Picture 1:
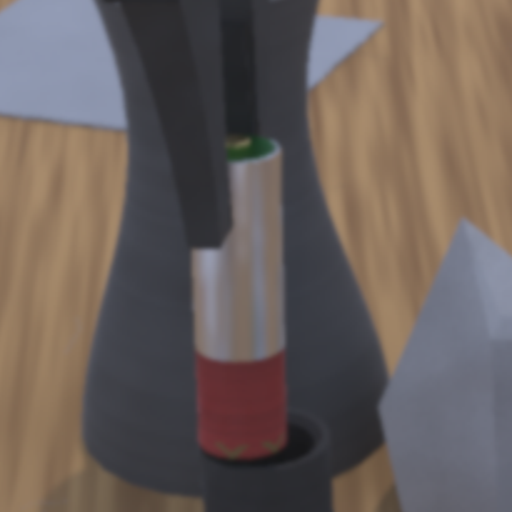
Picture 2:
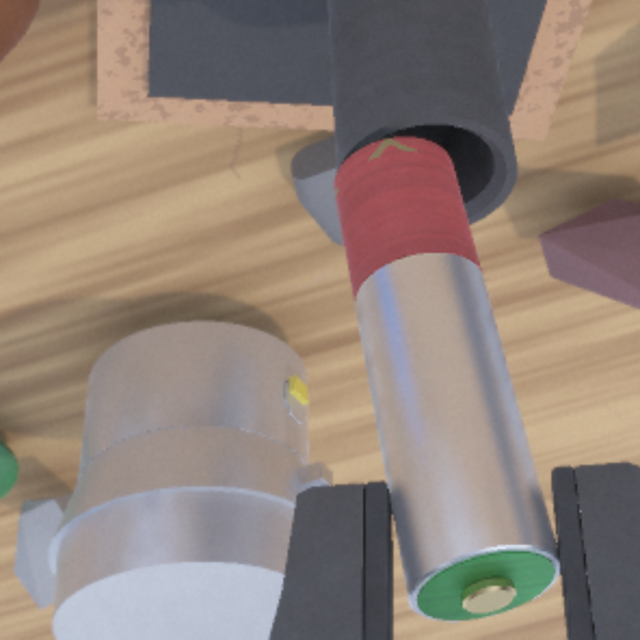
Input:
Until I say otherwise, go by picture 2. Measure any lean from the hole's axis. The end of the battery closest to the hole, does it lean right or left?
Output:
It leans left.
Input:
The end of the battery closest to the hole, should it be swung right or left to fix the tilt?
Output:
It should be swung right.
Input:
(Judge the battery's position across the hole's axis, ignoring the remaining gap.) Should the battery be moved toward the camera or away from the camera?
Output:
away from the camera
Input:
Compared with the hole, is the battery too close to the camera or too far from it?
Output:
Too close
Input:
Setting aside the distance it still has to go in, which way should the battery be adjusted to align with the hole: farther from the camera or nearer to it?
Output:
Farther
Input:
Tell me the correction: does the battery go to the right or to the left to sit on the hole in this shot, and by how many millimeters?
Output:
To the right, 4.1 millimeters
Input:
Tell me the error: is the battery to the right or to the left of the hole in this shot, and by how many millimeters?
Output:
To the left, 4.1 millimeters
